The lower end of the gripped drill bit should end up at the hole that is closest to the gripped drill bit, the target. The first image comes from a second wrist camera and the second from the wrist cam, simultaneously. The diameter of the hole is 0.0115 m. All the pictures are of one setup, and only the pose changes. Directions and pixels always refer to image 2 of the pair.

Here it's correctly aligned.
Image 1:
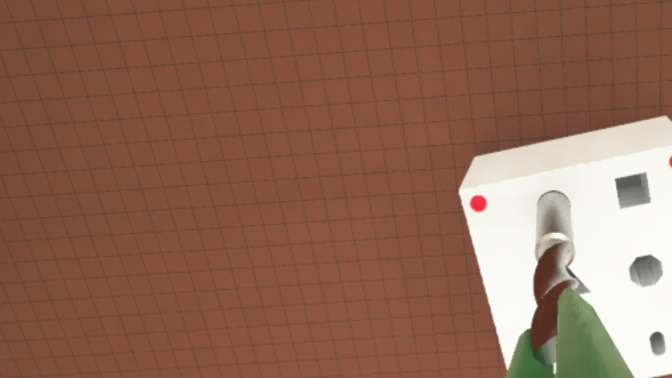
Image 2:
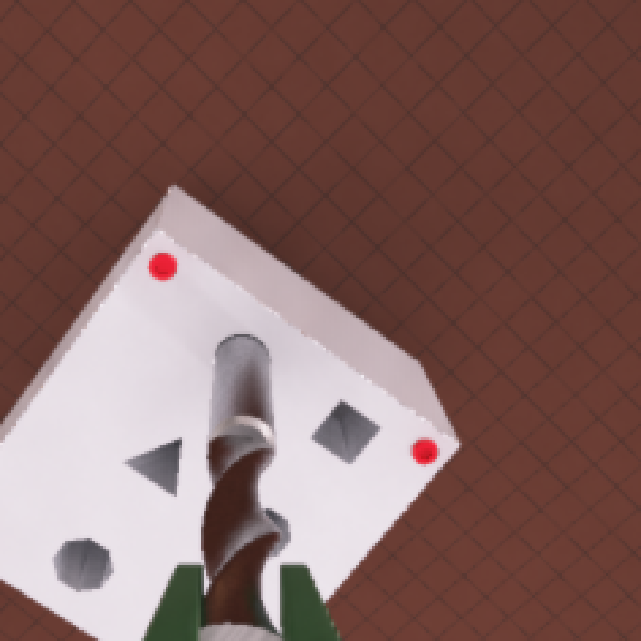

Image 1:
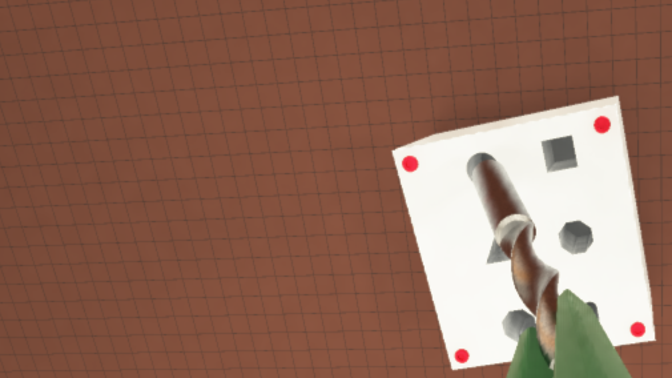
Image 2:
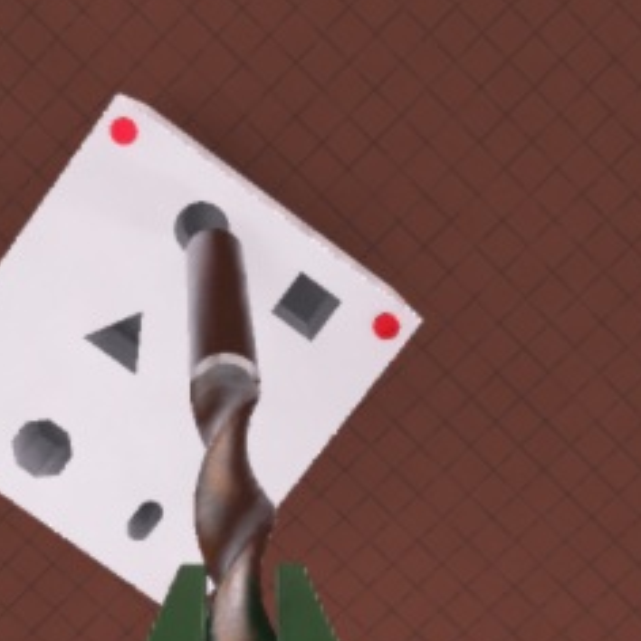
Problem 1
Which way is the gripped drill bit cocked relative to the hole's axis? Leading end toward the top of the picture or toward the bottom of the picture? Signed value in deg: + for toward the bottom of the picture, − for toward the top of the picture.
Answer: -22
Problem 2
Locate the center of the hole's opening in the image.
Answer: (201, 229)
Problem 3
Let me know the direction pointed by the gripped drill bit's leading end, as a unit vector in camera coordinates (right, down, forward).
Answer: [-0.06, -0.54, 0.84]

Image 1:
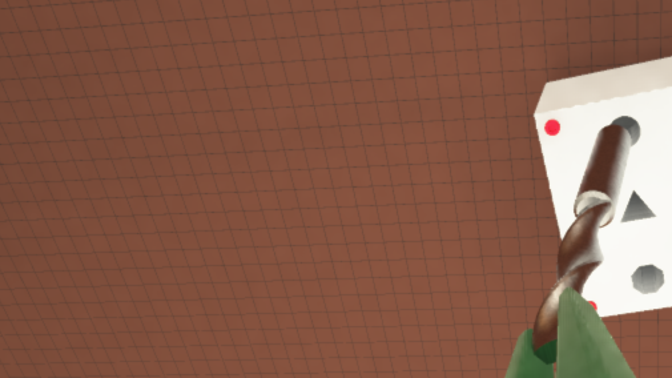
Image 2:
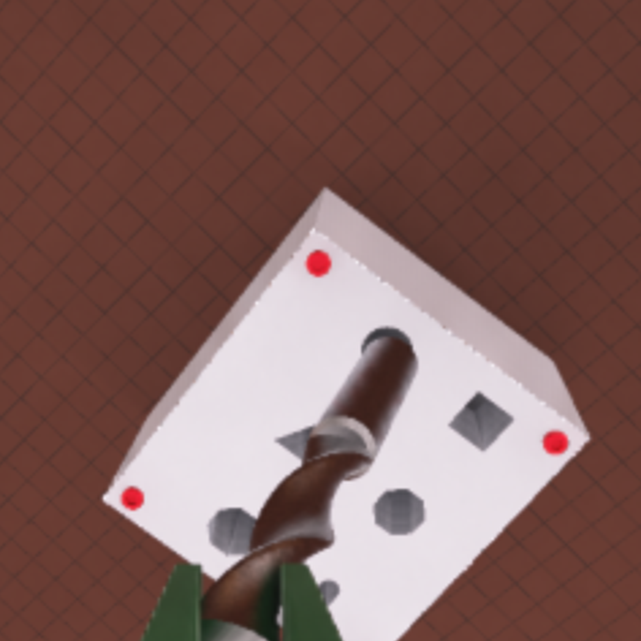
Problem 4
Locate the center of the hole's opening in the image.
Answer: (386, 351)
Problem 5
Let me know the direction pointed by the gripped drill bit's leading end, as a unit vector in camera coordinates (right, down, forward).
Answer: [0.30, -0.30, 0.90]

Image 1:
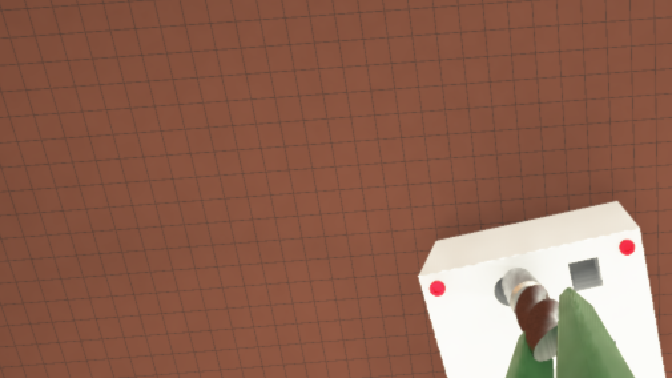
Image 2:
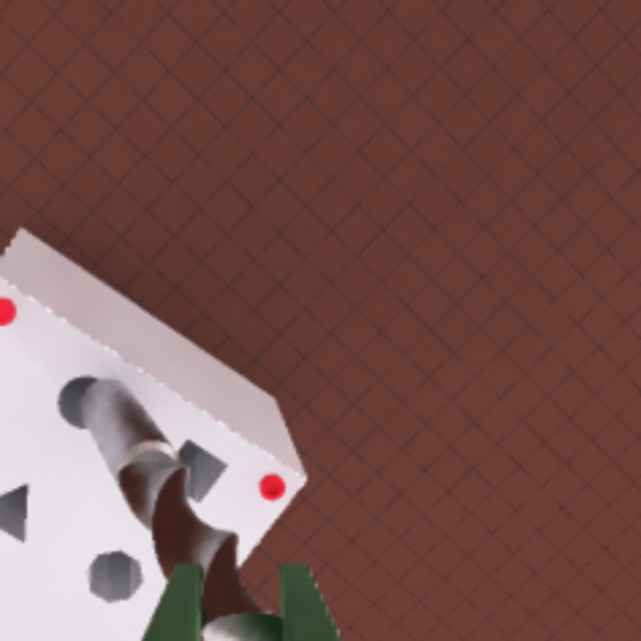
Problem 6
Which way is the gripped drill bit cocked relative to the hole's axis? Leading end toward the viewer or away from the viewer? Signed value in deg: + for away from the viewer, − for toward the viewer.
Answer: 5
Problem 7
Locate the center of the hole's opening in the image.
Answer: (86, 402)
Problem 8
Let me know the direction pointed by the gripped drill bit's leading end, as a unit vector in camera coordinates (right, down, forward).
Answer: [-0.28, -0.21, 0.94]

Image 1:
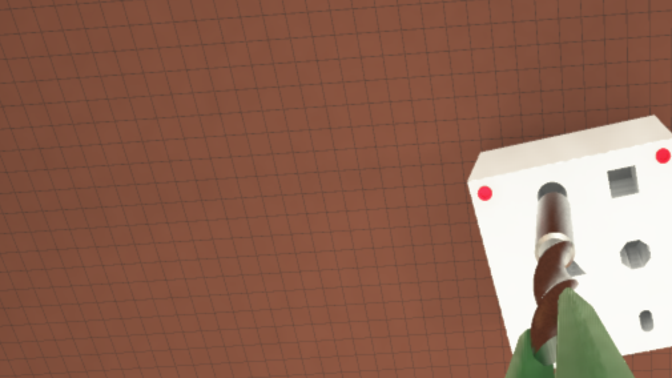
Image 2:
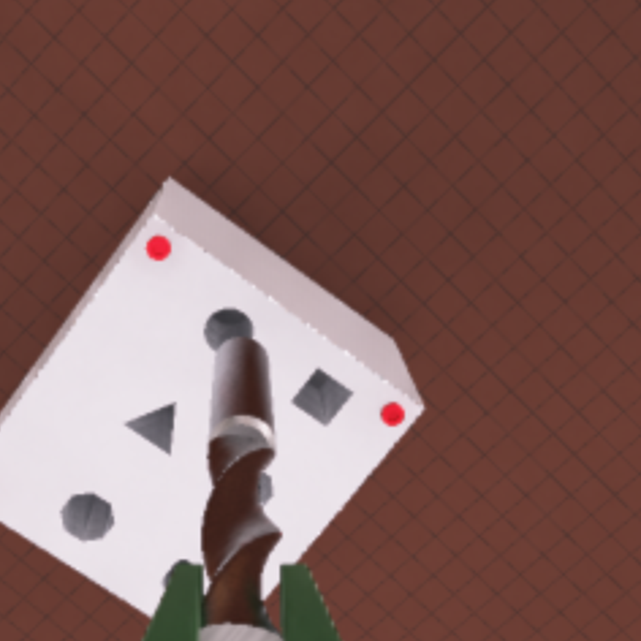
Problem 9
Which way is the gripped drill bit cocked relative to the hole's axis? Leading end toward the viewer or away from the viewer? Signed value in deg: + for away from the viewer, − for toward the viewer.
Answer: 0
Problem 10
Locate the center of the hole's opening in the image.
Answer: (228, 332)
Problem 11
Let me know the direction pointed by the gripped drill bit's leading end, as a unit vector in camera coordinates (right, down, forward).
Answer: [0.00, -0.30, 0.95]
